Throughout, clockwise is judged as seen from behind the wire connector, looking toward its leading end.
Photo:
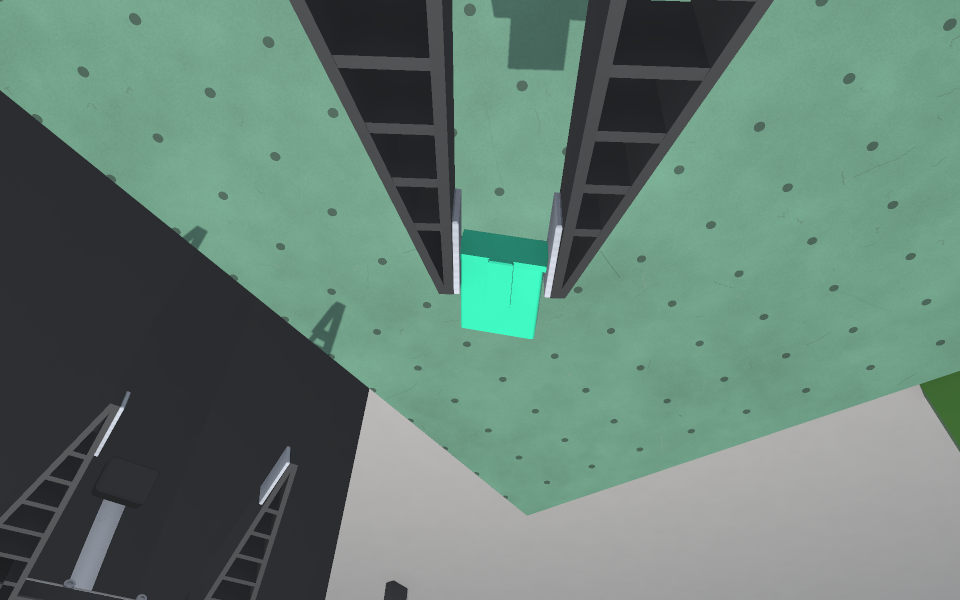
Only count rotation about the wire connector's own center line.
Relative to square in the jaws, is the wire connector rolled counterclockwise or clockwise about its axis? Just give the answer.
Clockwise
